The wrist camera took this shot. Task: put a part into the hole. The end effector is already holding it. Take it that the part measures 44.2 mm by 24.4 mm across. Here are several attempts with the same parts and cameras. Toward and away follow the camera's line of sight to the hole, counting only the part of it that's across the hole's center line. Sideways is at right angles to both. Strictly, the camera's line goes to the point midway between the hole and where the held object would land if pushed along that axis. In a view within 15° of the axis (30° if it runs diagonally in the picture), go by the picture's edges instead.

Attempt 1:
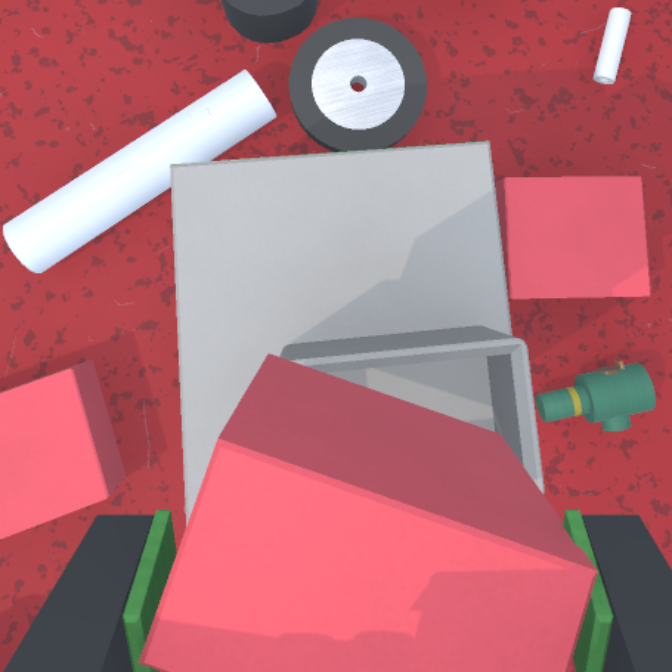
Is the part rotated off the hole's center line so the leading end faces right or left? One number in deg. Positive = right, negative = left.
3
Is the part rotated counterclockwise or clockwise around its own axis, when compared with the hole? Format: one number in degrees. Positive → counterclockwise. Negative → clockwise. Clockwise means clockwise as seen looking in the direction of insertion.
-24
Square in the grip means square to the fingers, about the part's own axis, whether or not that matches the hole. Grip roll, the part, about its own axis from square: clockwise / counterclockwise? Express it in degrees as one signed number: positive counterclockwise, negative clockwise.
-19
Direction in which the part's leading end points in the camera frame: [-0.03, 0.10, 0.99]

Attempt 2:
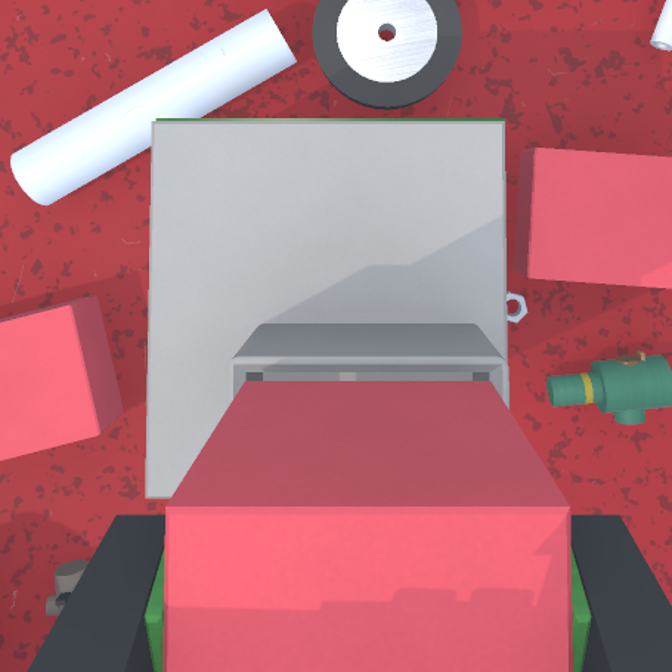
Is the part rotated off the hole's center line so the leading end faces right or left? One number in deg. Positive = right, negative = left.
0
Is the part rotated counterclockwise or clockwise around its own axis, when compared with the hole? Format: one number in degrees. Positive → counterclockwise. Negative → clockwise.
0
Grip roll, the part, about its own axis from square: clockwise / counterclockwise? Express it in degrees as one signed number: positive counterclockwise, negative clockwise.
0
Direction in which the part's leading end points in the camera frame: [0.00, 0.06, 1.00]

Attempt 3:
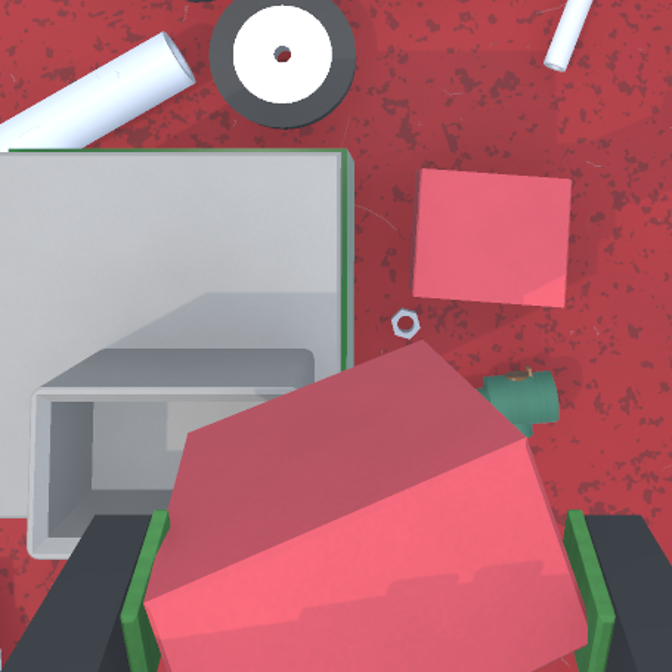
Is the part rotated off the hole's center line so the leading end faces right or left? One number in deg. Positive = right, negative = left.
-8
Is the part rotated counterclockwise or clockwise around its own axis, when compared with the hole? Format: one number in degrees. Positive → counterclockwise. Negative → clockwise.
19
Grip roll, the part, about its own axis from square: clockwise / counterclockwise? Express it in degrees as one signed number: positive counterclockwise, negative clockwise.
19
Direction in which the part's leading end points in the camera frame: [-0.15, 0.05, 0.99]

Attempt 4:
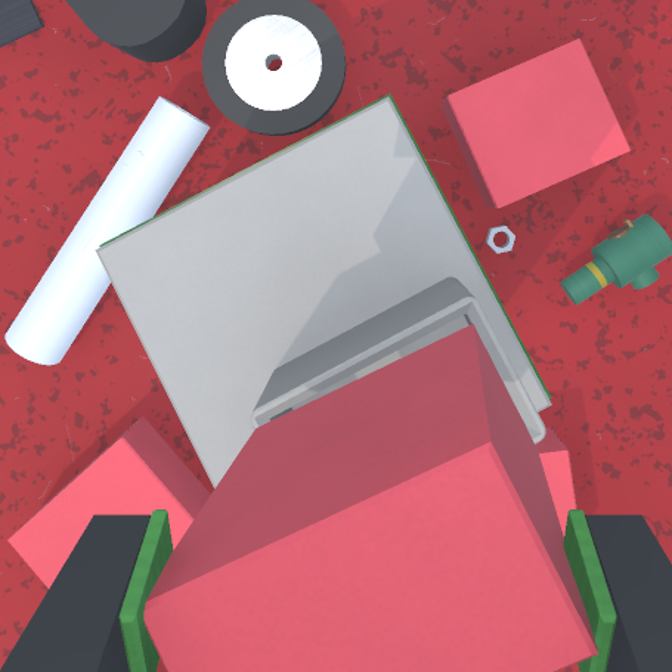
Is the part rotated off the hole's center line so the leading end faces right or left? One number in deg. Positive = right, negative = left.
6
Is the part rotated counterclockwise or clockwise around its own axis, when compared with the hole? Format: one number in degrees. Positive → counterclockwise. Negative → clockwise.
-1
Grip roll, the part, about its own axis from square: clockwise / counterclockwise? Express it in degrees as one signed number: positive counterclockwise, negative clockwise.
27
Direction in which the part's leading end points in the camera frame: [0.11, 0.00, 0.99]

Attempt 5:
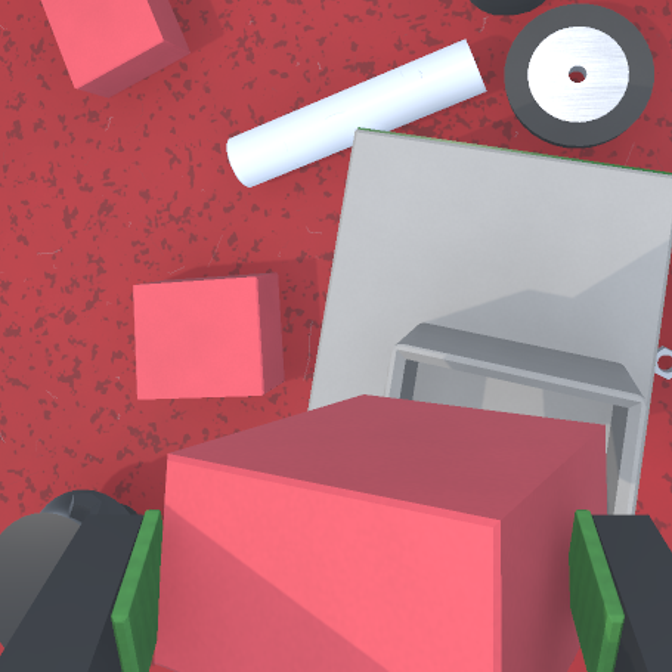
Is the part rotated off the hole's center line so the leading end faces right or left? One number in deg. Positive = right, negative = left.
16
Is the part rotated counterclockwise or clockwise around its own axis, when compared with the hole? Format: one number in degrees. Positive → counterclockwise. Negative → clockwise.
9
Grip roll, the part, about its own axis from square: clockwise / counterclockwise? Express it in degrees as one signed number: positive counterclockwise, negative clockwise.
-2
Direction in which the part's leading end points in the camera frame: [0.48, 0.15, 0.86]

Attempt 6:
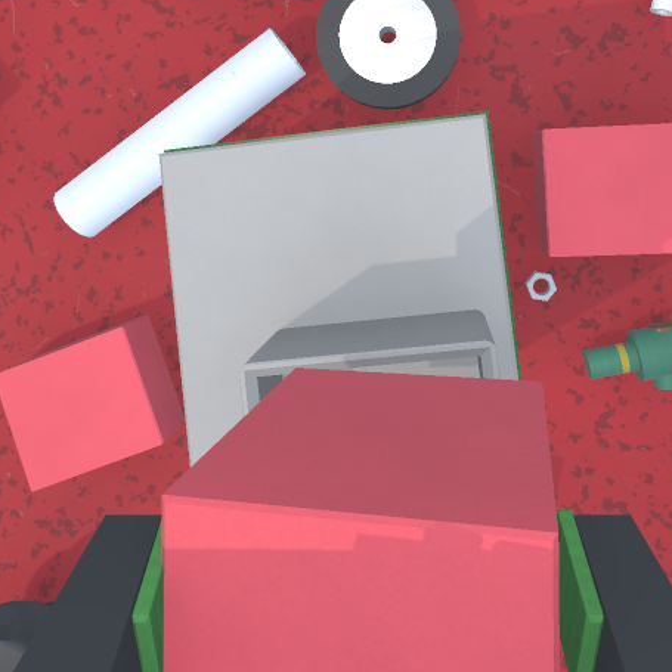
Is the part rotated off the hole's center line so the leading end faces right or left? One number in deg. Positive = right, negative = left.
6
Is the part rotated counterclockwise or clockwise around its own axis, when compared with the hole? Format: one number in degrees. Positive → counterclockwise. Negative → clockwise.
-7
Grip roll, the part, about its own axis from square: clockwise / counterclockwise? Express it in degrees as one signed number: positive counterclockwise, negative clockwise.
0
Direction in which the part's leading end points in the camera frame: [0.20, 0.02, 0.98]

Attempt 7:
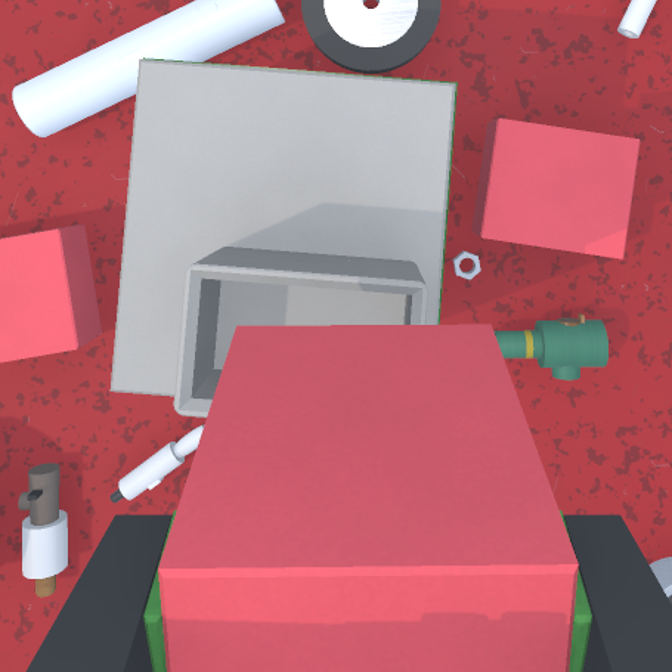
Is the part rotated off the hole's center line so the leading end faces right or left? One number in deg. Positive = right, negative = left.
-1
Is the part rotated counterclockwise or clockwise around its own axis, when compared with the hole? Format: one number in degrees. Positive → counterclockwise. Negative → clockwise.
4
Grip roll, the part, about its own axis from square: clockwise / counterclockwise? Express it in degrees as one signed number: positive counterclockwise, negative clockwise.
0
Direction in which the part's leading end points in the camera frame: [-0.02, -0.25, 0.97]

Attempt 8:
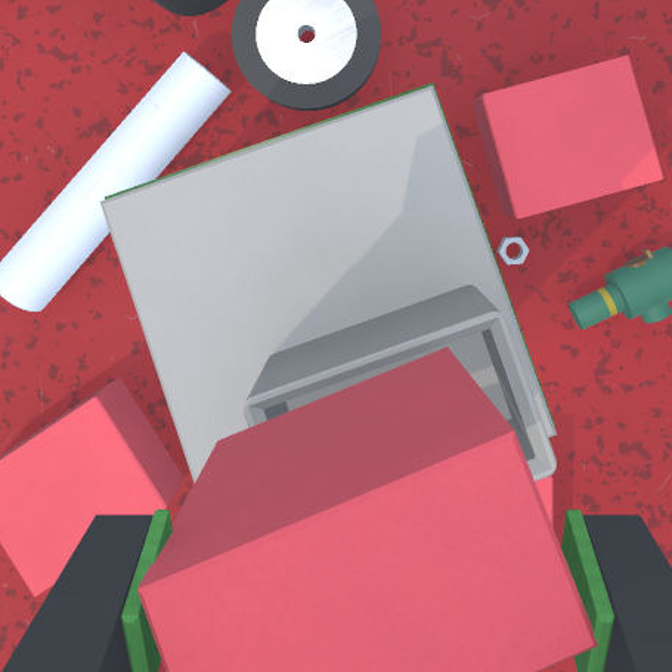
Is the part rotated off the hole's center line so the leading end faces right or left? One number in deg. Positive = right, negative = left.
-2
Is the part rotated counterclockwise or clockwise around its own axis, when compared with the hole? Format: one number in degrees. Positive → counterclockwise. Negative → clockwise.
2
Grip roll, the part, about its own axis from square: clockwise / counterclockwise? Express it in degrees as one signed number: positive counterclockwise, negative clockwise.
21
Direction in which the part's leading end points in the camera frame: [-0.04, 0.09, 0.99]
